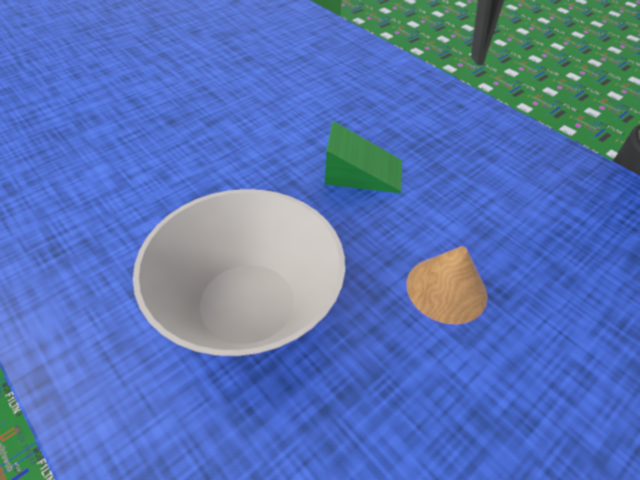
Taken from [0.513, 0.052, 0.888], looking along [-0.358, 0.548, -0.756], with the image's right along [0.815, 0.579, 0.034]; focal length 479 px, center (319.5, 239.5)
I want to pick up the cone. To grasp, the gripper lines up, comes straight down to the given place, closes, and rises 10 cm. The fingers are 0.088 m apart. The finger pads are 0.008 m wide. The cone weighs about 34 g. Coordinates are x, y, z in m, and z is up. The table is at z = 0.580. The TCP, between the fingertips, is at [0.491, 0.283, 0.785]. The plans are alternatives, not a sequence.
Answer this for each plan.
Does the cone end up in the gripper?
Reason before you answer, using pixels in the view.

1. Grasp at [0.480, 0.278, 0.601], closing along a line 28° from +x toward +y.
Open fingertips: [388, 282] and [508, 297]
Their height above the table: 0.021 m
Way in: clear.
The fingers overlap it by 0.013 m from their tips.
They meet a corner or a slope.
That's too steep for friction to hold.
Answer: No.

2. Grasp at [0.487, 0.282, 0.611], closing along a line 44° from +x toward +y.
Open fingertips: [403, 289] and [519, 276]
Their height above the table: 0.031 m
Way in: clear.
The fingers overlap it by 0.003 m from their tips.
They meet a corner or a slope.
That's too steep for friction to hold.
Answer: No.
